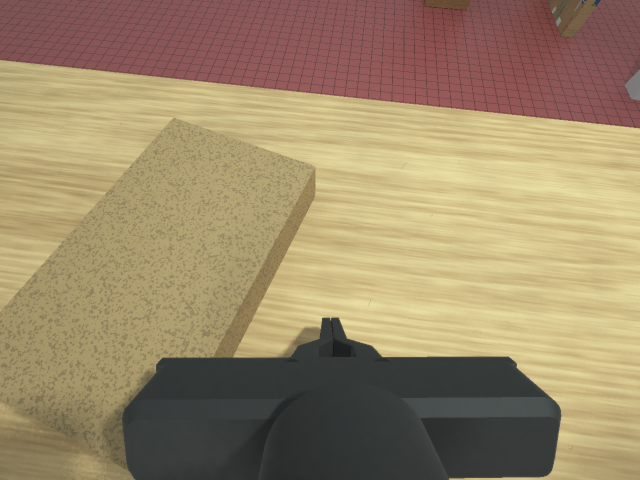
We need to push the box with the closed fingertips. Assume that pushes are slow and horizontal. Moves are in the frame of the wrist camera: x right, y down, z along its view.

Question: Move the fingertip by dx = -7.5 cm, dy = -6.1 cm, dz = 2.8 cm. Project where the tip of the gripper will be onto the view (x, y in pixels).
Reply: (212, 220)

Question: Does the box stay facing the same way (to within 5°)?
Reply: No.
